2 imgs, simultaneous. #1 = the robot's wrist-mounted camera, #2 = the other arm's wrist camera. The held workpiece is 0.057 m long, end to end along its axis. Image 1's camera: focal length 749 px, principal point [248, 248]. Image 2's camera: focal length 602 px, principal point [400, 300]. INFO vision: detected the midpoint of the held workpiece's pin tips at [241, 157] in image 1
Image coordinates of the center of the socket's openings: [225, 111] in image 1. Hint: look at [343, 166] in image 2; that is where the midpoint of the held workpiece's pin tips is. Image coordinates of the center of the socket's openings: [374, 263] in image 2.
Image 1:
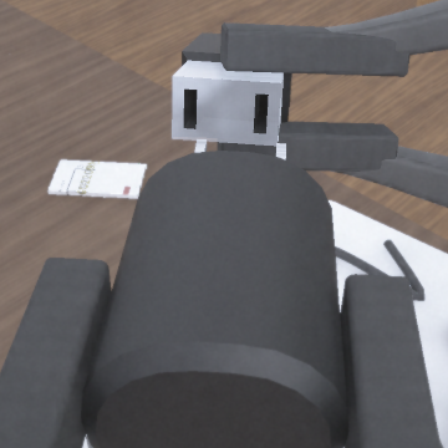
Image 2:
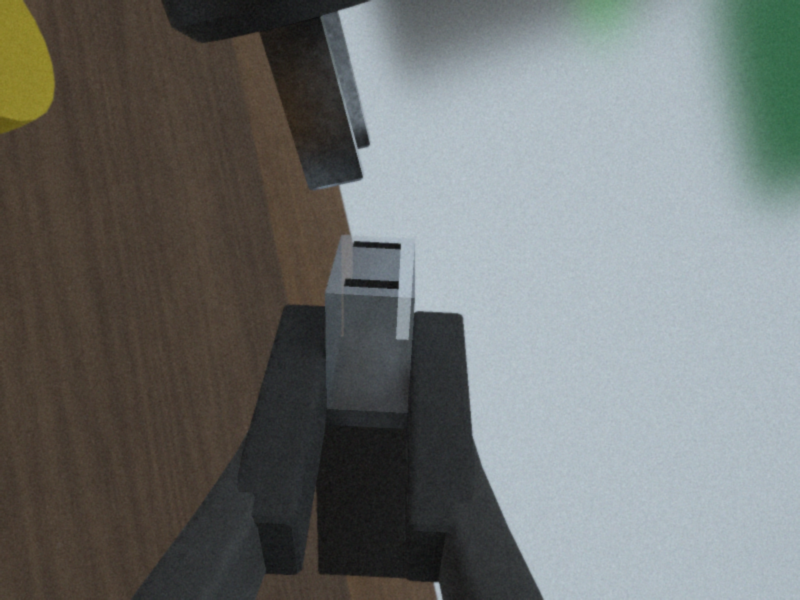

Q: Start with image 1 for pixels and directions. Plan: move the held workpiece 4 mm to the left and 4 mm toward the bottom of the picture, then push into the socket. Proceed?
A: No. That move goes the wrong way. Swing the held workpiece's tail end 16 degrees toward the top of the picture, pivoting on its tip. Shift the held workpiece 4 mm to the left and 4 mm toward the top of the picture. Then guide it straight in.
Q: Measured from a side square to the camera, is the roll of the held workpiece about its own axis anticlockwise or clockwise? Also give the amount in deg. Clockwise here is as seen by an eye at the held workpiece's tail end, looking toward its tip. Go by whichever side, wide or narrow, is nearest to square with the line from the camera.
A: 3 degrees anticlockwise
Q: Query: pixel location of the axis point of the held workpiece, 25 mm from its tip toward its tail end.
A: [231, 252]
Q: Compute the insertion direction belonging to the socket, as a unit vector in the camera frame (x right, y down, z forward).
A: [0.07, -0.38, 0.92]
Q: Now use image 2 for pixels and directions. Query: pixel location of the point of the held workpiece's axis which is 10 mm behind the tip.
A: [319, 82]
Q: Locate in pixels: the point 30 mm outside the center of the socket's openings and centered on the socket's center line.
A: [381, 28]
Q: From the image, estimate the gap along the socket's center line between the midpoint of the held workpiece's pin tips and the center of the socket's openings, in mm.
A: 15
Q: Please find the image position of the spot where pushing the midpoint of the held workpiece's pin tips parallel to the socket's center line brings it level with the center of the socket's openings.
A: [342, 274]
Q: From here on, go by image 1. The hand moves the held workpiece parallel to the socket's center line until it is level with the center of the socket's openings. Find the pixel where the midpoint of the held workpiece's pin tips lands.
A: [247, 135]
